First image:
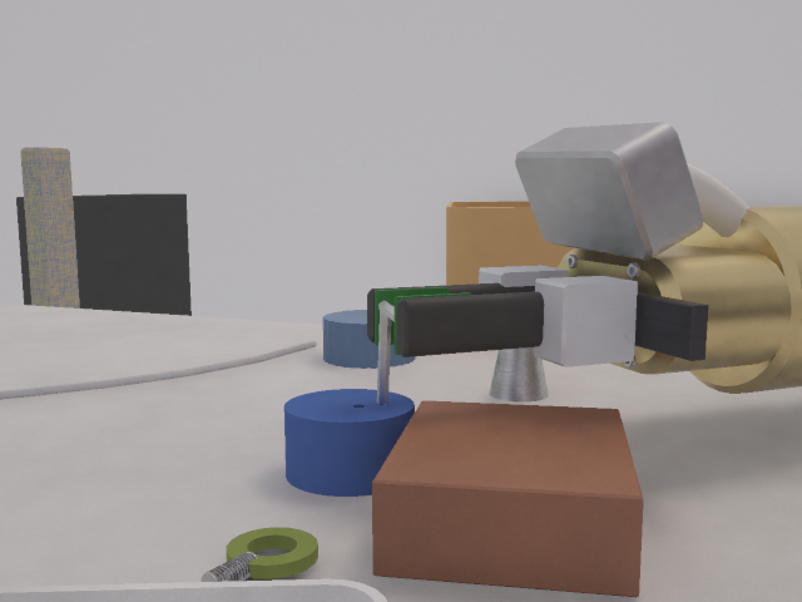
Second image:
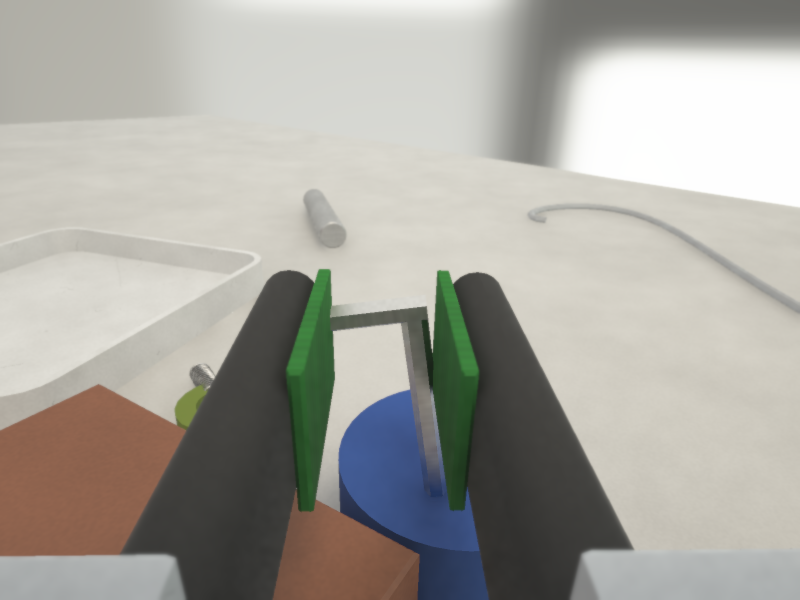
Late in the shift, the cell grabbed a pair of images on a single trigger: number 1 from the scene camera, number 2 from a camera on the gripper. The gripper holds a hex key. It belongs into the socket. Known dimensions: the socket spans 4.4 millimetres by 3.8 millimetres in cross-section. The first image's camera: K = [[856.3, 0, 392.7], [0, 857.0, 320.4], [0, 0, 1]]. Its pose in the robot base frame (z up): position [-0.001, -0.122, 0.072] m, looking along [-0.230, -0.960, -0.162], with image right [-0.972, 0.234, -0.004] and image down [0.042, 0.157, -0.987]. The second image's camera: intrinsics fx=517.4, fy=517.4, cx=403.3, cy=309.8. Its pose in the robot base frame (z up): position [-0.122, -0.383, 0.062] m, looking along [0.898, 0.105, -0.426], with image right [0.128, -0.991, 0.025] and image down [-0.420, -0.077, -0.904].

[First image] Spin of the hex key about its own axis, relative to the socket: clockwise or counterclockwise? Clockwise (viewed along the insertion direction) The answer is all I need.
counterclockwise

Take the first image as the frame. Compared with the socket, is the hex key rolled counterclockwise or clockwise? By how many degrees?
counterclockwise, 8°

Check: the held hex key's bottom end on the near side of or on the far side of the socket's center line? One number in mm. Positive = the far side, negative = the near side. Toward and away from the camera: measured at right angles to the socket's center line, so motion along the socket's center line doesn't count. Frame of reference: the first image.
2

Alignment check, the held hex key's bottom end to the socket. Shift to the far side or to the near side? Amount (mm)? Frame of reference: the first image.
near side, 2 mm

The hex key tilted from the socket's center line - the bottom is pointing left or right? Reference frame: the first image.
left

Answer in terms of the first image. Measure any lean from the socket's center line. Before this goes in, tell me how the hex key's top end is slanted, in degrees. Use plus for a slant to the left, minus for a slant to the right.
-2°

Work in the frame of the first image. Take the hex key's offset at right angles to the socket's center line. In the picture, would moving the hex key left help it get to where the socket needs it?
Yes

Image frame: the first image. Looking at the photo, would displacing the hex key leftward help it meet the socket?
Yes

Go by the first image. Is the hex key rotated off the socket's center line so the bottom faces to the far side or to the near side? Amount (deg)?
far side, 8°
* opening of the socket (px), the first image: [359, 406]
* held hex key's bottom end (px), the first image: [382, 403]
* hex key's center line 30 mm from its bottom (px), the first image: [385, 313]
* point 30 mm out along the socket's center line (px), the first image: [358, 312]
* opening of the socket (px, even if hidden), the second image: [438, 459]
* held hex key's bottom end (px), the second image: [436, 490]
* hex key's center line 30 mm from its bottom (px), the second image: [414, 321]
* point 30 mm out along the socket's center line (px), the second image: [449, 301]
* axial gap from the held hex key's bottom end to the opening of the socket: 0 mm
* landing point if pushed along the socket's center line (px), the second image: [436, 492]
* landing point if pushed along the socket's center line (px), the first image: [382, 404]
